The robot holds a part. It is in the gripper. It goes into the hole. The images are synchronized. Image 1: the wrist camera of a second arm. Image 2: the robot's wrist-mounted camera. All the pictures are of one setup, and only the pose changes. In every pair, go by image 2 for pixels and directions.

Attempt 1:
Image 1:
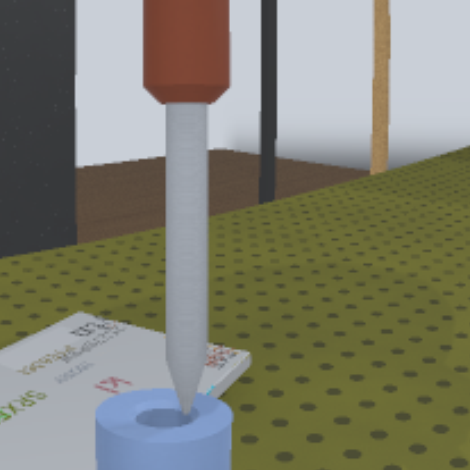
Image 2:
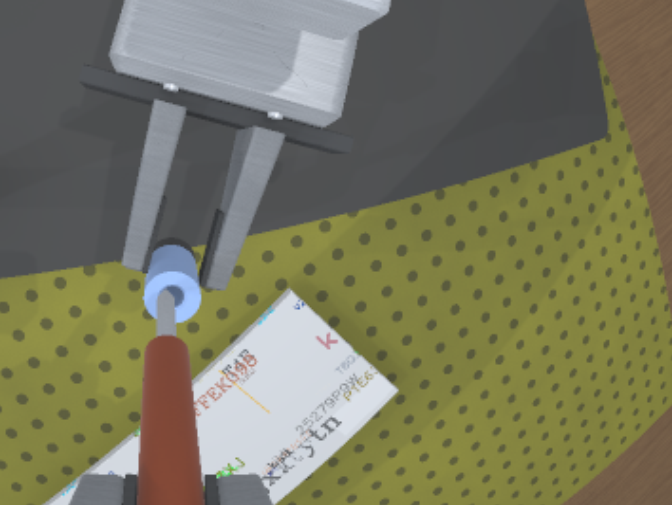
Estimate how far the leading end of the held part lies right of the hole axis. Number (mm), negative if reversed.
-2
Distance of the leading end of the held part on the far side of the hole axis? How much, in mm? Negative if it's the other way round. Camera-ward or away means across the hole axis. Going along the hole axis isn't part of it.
-3
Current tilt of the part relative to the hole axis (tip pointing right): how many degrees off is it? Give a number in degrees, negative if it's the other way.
0
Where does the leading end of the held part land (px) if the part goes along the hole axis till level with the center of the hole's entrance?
(165, 289)

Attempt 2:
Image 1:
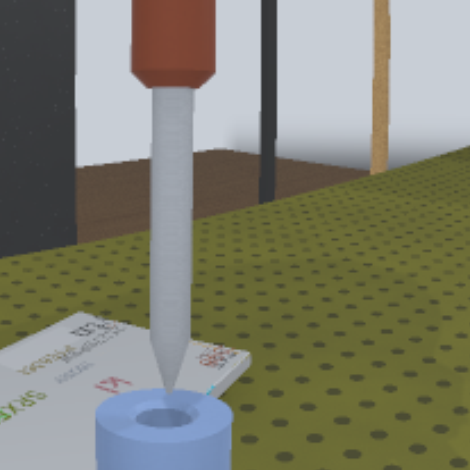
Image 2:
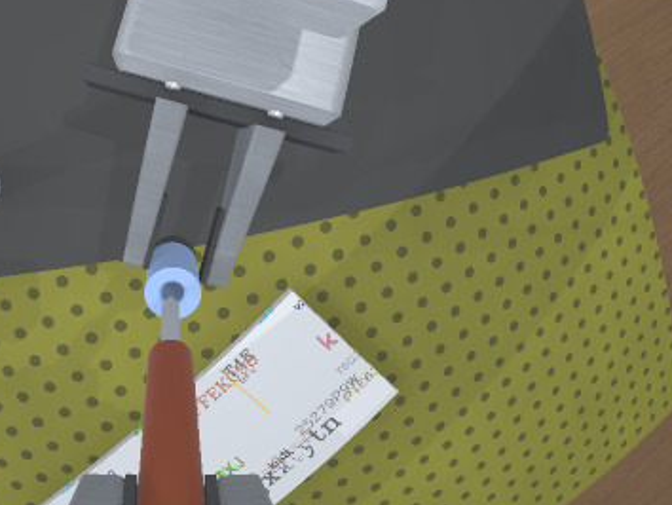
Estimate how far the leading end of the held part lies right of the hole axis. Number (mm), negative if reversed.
-1
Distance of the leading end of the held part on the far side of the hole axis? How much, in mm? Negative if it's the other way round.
0
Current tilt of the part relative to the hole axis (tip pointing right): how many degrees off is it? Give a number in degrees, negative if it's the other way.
0
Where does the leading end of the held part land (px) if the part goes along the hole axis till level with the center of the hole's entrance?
(170, 294)

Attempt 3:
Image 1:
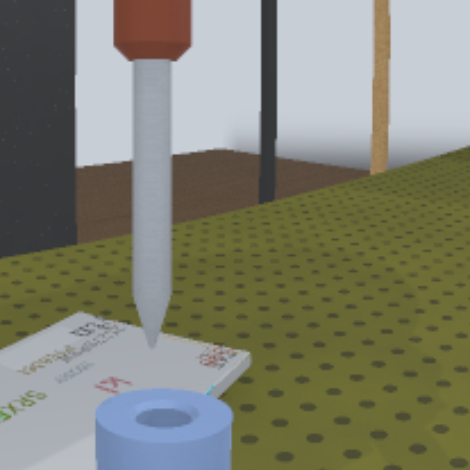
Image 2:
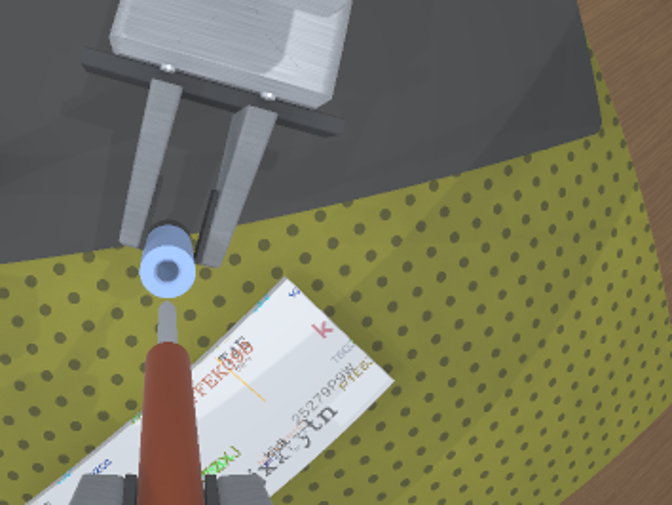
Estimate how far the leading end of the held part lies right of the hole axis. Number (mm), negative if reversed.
0
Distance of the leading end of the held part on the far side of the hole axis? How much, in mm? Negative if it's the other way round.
7
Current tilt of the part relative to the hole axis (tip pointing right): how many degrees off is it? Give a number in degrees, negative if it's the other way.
-1
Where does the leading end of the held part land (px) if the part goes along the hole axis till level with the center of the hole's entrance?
(167, 293)

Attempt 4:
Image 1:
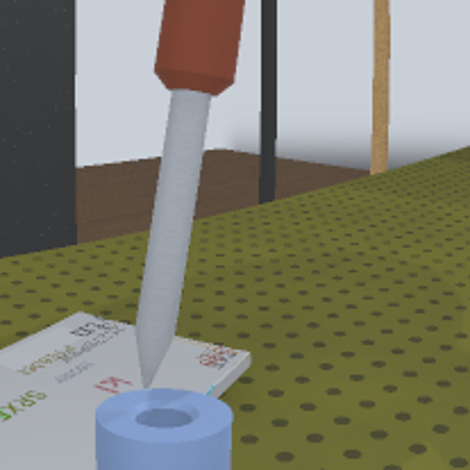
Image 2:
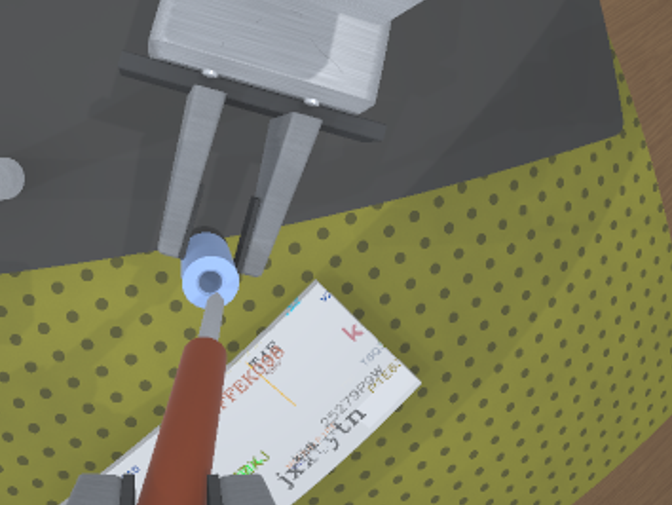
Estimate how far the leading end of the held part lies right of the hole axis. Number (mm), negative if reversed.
1
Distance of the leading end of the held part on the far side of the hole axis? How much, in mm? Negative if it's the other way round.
3
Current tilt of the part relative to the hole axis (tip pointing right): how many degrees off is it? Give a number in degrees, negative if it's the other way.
9
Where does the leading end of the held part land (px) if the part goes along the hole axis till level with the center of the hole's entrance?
(216, 289)
